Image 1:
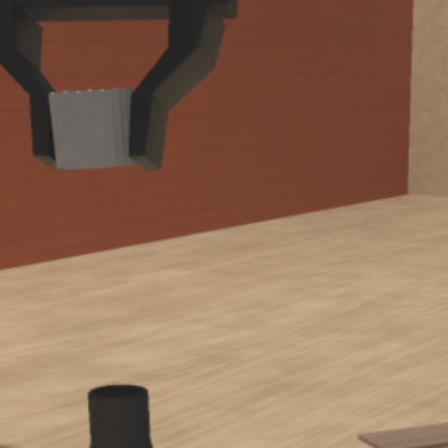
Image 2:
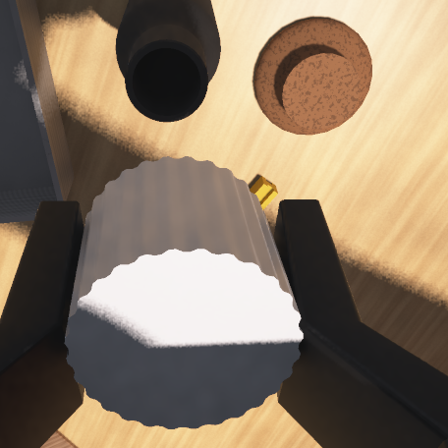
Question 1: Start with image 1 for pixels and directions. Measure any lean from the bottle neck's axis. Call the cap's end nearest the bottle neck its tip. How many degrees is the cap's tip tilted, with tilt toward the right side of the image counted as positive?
2°

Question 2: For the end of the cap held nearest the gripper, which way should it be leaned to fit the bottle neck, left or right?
right

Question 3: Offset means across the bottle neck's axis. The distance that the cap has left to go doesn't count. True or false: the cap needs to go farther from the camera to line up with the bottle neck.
False

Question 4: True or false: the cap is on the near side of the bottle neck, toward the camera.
False

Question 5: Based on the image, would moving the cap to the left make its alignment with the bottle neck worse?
Yes
